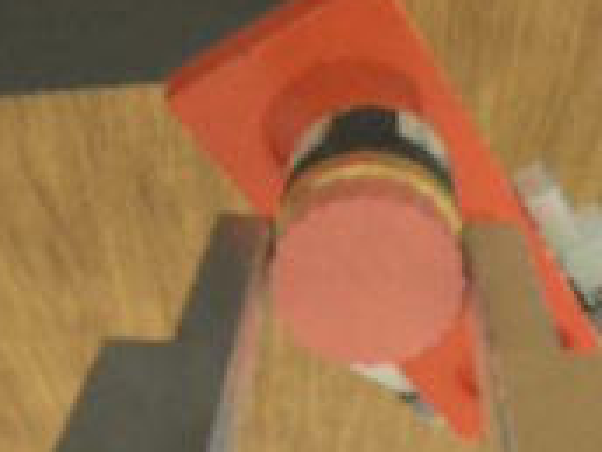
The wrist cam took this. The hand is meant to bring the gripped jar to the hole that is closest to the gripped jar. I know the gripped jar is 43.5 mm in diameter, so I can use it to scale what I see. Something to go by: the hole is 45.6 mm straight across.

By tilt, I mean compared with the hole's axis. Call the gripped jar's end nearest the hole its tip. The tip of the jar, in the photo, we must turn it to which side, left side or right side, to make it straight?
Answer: left

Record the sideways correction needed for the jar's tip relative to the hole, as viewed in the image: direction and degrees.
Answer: Left, 6°

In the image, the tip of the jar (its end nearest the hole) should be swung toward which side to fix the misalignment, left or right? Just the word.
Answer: left

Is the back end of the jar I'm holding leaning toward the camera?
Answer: Yes.

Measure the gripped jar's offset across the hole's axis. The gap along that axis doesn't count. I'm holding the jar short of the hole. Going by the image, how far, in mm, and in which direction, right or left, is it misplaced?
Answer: 3.7 mm, right

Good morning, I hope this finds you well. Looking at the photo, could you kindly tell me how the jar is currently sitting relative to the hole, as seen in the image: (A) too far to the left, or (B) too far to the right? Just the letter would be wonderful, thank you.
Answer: B

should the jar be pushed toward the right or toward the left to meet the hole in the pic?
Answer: toward the left
